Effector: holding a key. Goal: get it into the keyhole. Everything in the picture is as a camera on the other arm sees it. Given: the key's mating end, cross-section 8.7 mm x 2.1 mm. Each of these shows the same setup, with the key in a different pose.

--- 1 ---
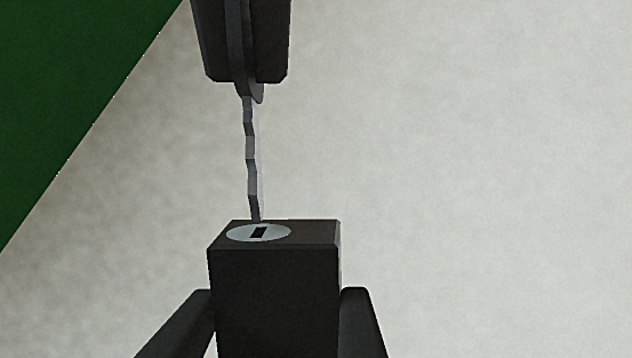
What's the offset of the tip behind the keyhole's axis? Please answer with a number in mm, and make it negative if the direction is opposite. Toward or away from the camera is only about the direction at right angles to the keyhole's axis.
1.7

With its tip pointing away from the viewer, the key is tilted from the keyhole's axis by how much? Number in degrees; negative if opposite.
-15
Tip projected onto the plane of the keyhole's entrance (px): (257, 230)
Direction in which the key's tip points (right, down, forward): [0.04, 1.00, 0.08]

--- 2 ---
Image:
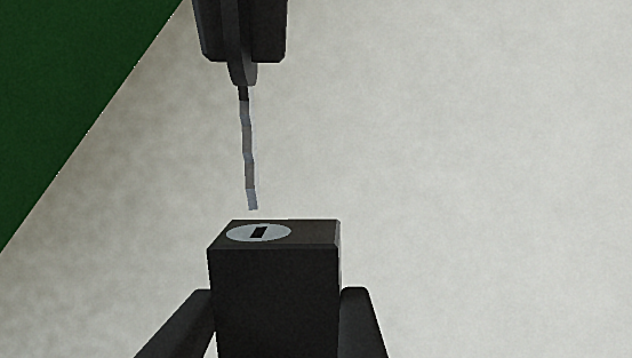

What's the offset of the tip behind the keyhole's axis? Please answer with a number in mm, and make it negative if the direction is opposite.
3.6

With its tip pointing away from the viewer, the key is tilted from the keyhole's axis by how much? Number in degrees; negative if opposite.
0
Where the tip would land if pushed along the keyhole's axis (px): (255, 228)
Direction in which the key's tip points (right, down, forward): [-0.02, 0.94, 0.34]

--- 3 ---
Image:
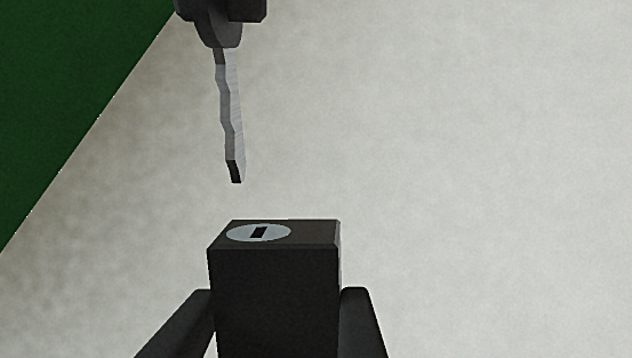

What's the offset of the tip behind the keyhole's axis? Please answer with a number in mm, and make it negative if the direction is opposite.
-0.6

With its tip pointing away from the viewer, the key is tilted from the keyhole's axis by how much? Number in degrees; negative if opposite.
3
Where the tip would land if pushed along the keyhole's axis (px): (242, 234)
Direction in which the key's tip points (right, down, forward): [-0.01, 0.92, 0.39]

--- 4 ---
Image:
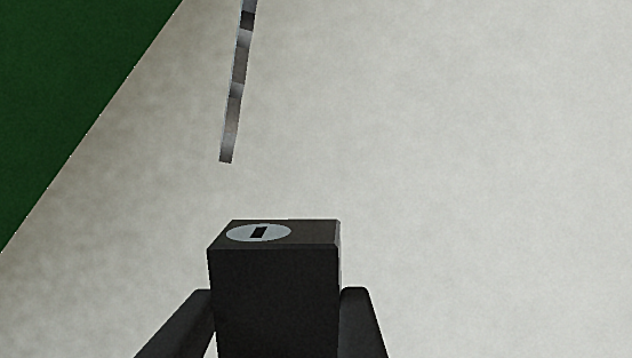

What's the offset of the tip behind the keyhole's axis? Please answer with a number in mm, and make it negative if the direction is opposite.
-23.5
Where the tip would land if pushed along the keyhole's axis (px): (234, 268)
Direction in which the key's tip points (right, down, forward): [-0.25, 0.92, 0.31]

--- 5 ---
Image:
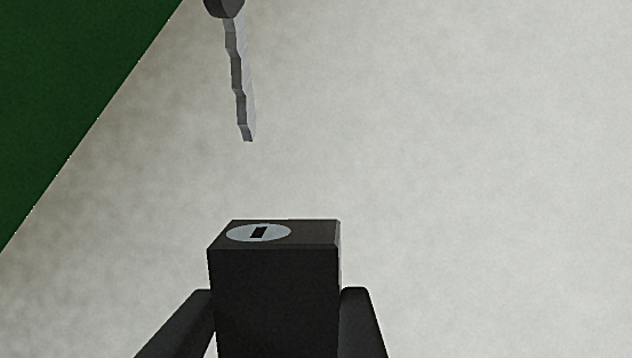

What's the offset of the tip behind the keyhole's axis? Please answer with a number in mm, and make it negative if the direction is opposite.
3.5

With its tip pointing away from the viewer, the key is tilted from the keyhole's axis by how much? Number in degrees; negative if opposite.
25
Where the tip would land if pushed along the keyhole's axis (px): (256, 228)
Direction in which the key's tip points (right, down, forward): [-0.07, 0.72, 0.69]

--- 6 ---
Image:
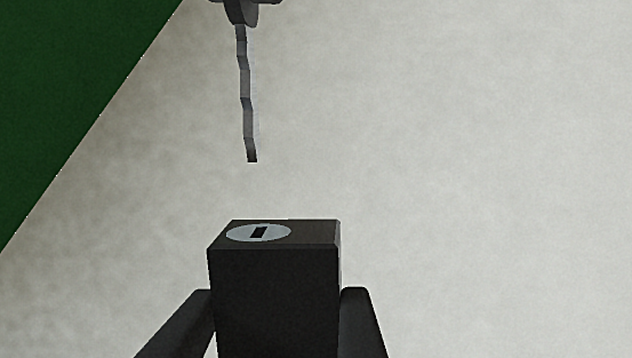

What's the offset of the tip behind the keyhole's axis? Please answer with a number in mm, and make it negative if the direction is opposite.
0.0

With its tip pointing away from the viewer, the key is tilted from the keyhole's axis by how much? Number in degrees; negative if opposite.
0
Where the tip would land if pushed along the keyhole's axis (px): (258, 232)
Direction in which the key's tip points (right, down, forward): [-0.01, 0.94, 0.33]

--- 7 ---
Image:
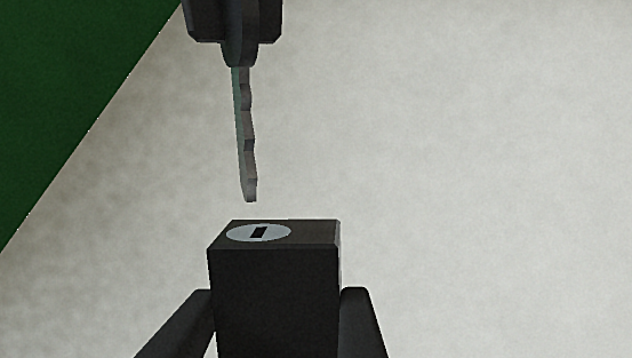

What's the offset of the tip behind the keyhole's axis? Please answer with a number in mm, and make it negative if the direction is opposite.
-4.1

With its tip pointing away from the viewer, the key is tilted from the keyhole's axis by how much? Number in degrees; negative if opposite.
0
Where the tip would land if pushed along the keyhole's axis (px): (253, 237)
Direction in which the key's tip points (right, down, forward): [-0.01, 0.94, 0.33]

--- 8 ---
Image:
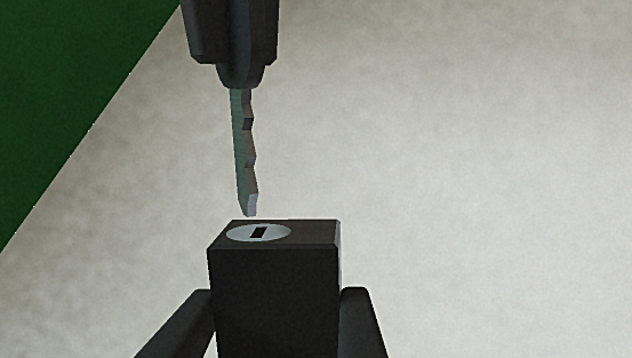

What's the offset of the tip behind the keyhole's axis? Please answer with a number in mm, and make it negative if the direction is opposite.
-0.5

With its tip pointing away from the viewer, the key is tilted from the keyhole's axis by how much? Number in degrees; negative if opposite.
-1
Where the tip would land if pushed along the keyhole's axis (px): (251, 233)
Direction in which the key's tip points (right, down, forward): [-0.01, 0.95, 0.32]
